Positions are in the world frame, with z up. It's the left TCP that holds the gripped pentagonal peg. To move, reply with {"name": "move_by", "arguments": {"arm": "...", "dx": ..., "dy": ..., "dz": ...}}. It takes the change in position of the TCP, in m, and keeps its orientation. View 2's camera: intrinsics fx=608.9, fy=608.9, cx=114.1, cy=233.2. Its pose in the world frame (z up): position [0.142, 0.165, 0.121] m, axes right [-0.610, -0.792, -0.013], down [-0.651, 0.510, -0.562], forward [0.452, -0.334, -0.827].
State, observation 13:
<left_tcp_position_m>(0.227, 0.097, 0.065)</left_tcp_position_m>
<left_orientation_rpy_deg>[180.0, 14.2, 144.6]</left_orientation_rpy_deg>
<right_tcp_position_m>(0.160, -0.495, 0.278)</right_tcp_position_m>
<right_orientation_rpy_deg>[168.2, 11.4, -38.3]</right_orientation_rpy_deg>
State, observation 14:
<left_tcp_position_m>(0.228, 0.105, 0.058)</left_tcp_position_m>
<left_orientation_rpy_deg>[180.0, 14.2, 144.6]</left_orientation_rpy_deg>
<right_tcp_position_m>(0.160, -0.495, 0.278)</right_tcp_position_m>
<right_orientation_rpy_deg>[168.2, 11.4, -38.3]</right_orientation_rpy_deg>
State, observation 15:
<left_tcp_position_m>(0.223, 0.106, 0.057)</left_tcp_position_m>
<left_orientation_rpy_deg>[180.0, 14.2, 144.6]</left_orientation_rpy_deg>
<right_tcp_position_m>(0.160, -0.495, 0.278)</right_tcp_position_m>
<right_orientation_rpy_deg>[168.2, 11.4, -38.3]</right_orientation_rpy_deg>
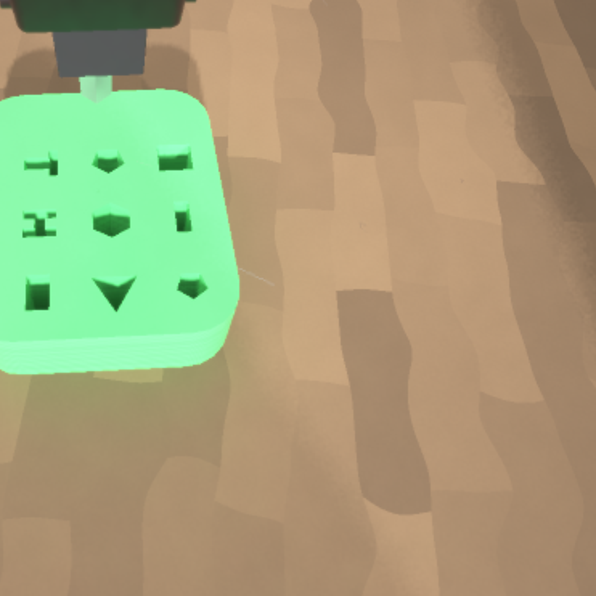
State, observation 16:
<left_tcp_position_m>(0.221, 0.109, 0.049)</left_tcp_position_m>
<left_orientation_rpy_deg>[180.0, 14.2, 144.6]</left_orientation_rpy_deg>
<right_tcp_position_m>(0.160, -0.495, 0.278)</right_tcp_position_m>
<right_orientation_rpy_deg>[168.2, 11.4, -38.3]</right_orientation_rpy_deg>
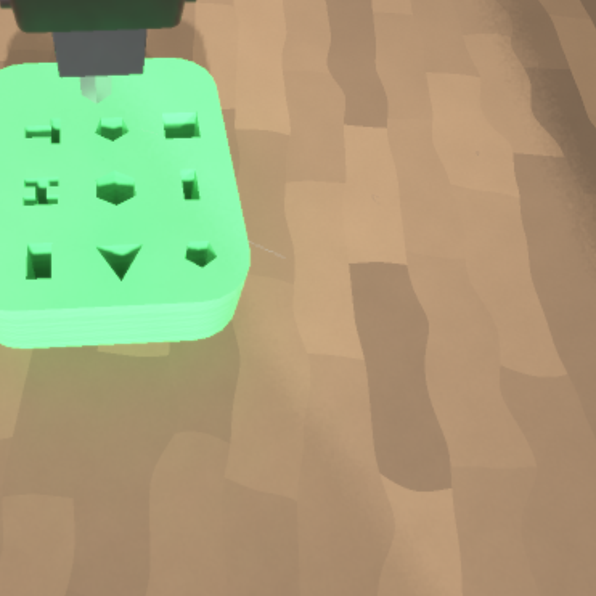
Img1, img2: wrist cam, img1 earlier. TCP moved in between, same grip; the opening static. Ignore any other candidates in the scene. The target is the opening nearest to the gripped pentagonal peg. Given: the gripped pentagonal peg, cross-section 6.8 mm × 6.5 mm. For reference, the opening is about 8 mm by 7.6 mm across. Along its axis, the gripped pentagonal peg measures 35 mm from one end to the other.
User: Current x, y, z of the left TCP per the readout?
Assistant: (0.221, 0.109, 0.049)

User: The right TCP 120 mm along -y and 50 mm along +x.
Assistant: {"name": "move_by", "arguments": {"arm": "right", "dx": 0.050, "dy": -0.120, "dz": 0.000}}

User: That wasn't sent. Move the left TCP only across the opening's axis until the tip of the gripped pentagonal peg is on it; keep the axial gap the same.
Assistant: {"name": "move_by", "arguments": {"arm": "left", "dx": -0.004, "dy": -0.001, "dz": 0.000}}
